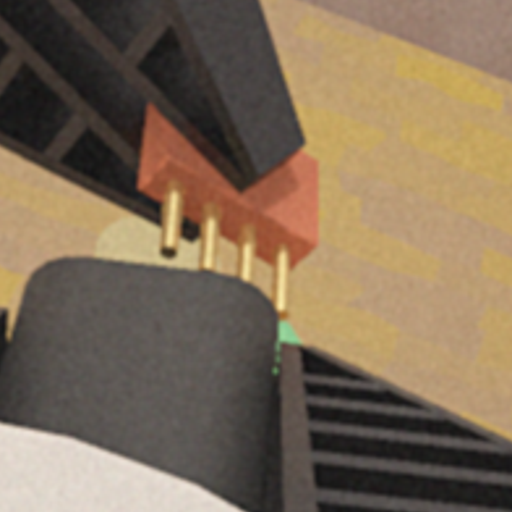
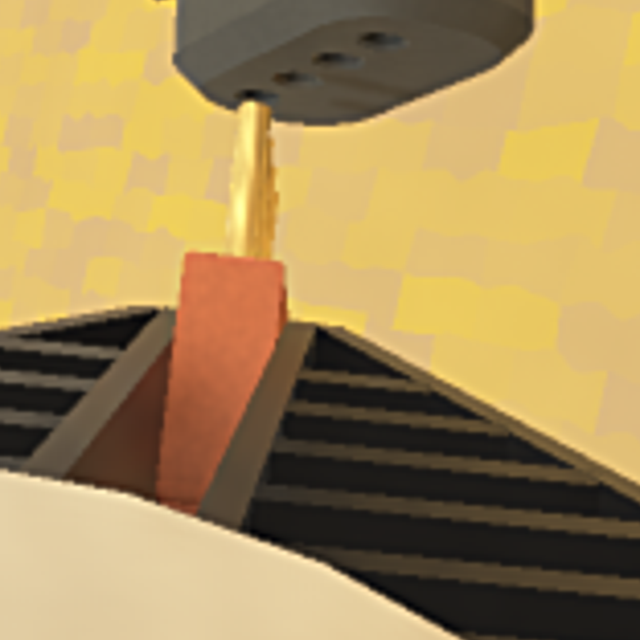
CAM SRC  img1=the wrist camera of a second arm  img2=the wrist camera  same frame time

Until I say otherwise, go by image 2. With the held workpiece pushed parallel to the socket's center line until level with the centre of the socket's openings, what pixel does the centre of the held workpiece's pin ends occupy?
(263, 96)
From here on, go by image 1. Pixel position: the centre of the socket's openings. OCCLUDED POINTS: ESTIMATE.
(158, 299)
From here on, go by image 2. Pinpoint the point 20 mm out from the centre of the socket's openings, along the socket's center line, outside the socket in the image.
(300, 379)
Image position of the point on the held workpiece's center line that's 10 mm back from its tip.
(243, 296)
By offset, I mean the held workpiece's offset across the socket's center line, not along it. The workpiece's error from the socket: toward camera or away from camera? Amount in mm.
Away from camera, 6.2 mm.
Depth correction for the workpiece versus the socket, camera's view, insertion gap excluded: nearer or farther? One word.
nearer
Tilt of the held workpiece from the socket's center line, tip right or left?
right
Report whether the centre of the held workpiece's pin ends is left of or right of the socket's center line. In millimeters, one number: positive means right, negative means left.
-3.4
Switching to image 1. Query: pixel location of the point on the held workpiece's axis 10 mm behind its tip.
(229, 223)
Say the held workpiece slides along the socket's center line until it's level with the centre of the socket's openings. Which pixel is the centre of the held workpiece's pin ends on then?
(222, 307)
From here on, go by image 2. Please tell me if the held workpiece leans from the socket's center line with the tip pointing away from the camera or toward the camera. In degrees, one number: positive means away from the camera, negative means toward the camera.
5
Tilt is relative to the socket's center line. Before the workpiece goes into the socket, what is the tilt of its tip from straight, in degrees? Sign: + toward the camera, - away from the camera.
-5°
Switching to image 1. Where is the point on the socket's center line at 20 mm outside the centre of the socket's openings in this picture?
(178, 190)
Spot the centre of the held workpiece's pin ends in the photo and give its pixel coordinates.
(225, 284)
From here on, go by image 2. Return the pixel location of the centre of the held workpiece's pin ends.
(260, 152)
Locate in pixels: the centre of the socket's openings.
(317, 71)
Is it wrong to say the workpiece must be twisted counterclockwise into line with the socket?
Yes
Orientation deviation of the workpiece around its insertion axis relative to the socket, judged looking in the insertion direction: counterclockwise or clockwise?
counterclockwise
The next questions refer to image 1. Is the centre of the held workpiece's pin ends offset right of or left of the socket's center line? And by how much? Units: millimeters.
7.0 mm right
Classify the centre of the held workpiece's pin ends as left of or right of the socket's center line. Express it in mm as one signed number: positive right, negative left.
7.0
